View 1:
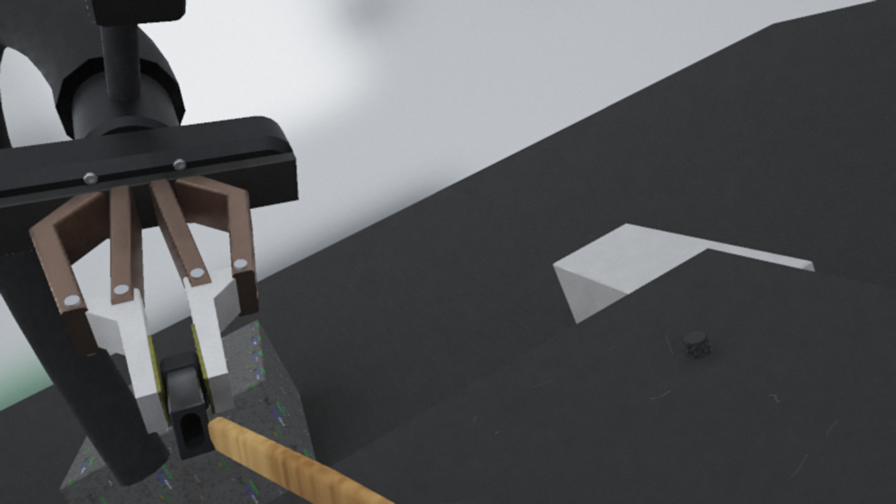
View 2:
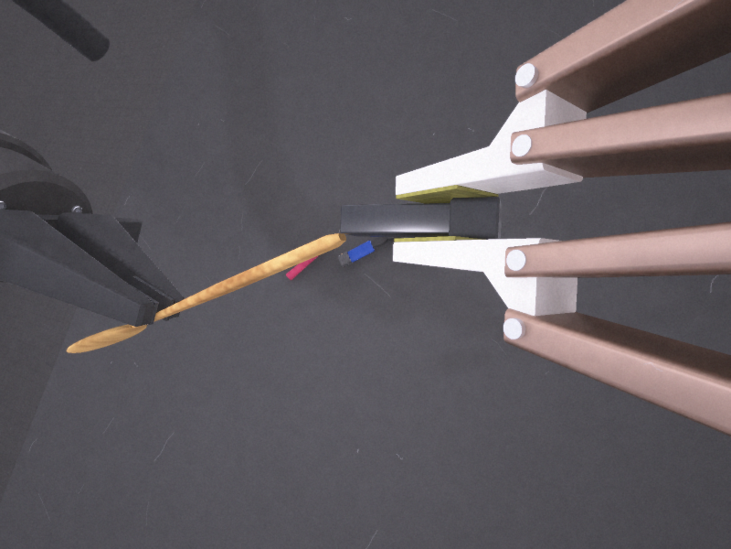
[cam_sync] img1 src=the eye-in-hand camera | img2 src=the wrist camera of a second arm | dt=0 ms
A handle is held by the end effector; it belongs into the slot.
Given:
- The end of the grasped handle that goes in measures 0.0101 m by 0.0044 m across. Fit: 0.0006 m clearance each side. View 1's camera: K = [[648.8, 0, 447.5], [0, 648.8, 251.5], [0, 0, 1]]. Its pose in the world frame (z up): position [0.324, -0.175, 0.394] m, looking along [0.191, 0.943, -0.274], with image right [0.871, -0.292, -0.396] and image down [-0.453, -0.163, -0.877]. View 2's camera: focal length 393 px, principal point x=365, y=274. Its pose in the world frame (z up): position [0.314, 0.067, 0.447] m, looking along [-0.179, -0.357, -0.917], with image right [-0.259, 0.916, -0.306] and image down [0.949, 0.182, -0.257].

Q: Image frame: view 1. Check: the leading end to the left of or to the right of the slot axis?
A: right
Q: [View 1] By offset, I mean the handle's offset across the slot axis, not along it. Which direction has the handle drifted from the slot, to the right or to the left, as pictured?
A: It has drifted to the right.
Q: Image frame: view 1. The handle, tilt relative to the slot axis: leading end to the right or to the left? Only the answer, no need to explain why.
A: left
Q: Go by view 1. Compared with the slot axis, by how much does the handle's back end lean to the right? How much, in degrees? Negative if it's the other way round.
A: +22
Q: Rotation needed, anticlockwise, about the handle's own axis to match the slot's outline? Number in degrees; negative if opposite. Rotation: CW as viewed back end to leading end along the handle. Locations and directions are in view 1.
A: +2
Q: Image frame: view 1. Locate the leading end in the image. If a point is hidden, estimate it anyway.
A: x=213, y=430
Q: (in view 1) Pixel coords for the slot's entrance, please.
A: x=192, y=431
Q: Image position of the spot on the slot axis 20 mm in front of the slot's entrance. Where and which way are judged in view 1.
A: x=197, y=461
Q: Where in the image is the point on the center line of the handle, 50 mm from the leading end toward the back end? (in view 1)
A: x=318, y=484
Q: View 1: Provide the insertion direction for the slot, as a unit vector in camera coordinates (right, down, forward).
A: [-0.42, -0.13, 0.90]
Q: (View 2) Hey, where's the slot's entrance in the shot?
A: x=349, y=221
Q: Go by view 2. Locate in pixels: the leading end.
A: x=342, y=237
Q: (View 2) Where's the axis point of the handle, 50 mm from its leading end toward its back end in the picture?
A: x=235, y=282
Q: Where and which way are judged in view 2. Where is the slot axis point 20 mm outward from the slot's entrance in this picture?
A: x=299, y=221
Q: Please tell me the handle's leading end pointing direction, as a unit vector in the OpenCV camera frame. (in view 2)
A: [0.87, -0.33, -0.36]
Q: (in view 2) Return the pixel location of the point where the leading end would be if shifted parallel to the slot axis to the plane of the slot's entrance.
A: x=349, y=237
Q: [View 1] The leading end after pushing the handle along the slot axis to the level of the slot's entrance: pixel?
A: x=212, y=427
